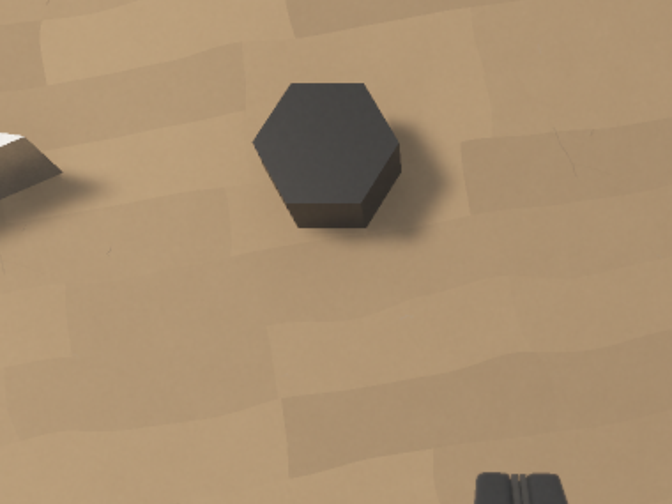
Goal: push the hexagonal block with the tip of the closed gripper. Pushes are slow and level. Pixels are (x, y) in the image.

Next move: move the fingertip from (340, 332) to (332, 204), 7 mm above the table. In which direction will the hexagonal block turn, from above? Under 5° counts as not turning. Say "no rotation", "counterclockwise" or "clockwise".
no rotation
